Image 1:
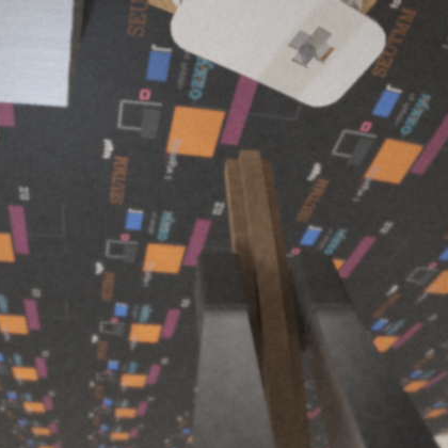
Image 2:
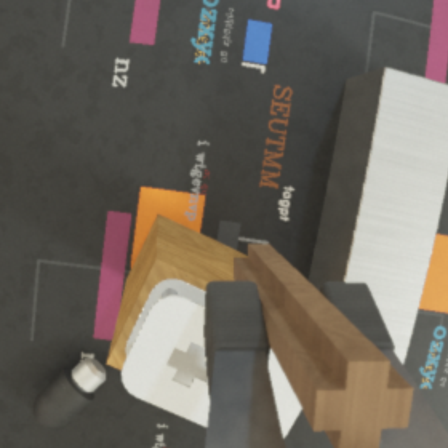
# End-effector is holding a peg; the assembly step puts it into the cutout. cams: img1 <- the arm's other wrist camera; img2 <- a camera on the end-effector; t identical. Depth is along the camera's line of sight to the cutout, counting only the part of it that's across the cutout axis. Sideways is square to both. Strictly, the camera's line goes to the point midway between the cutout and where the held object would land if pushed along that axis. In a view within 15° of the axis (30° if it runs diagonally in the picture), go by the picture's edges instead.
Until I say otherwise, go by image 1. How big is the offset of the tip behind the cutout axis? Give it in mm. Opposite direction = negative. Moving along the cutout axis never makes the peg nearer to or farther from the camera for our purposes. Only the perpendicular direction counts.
22.8
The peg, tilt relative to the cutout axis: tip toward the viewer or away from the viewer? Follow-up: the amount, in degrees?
0 deg
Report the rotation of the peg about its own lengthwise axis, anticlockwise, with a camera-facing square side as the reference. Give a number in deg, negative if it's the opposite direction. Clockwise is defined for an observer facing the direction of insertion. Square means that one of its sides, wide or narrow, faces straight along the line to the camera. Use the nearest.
-13
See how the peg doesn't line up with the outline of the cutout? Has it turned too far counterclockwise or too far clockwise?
counterclockwise
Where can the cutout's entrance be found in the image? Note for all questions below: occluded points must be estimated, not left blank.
[313, 47]
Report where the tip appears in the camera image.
[247, 166]
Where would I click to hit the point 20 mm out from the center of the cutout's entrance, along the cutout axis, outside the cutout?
[331, 96]
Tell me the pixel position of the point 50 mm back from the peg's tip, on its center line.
[268, 335]
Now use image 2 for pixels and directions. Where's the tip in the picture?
[257, 267]
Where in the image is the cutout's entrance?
[190, 365]
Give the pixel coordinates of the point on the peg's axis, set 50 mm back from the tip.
[302, 326]
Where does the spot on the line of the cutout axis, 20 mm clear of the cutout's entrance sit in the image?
[194, 393]
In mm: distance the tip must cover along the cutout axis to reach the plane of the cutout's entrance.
14.2 mm
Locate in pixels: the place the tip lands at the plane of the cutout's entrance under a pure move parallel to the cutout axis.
[249, 257]
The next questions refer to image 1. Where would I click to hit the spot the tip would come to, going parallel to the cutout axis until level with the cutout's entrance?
[241, 131]
